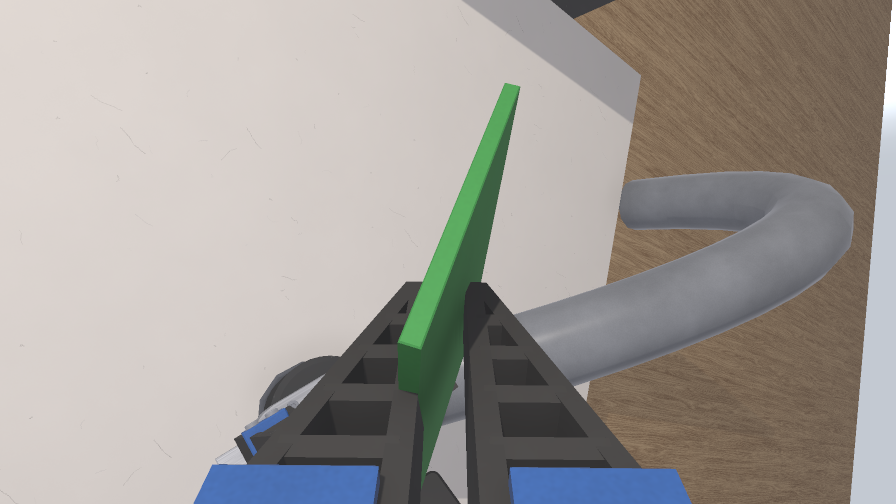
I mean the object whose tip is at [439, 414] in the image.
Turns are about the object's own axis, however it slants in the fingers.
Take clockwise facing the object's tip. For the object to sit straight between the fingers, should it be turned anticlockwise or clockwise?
Clockwise
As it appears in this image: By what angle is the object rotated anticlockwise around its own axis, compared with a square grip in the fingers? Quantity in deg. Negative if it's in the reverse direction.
-17
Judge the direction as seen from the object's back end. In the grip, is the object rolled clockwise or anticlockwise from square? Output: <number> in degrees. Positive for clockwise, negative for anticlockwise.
17
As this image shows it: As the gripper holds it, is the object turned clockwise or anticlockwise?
Clockwise
